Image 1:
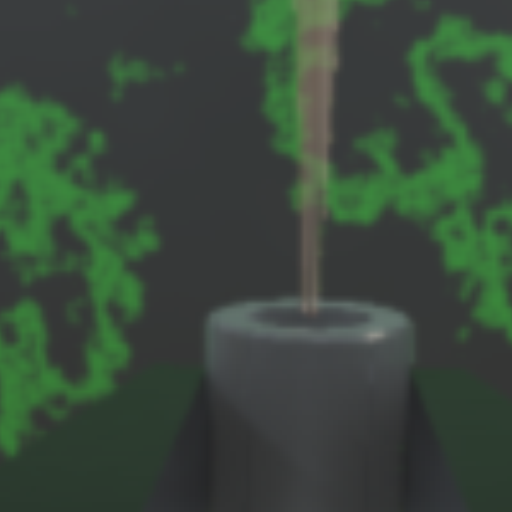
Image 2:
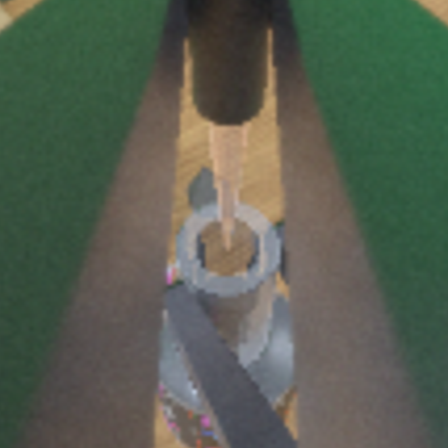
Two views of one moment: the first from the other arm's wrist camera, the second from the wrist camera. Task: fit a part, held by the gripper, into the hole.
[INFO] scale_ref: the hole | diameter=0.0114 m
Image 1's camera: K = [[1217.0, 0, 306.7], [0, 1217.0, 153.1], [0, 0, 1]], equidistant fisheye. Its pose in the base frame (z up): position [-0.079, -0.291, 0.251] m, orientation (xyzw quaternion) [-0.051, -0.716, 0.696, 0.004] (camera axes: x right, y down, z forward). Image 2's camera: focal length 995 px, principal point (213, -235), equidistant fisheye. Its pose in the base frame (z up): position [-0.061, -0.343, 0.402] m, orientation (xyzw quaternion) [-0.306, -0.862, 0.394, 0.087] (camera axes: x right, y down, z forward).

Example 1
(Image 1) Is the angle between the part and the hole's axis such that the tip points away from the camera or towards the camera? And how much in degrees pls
0.0°
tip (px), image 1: (310, 315)
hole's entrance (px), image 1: (310, 316)
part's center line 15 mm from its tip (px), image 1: (313, 148)
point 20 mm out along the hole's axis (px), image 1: (315, 93)
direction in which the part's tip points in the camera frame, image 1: [-0.02, 1.00, 0.05]
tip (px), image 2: (227, 246)
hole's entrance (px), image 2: (227, 246)
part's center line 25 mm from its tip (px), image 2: (228, 187)
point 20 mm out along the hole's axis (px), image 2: (228, 201)
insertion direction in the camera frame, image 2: [0.01, 0.76, 0.65]
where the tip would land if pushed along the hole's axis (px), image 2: (227, 246)
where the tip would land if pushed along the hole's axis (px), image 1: (310, 316)
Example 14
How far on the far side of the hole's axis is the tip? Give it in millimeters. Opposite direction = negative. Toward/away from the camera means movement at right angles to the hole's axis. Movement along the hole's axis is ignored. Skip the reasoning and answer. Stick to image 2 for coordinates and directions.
0.0
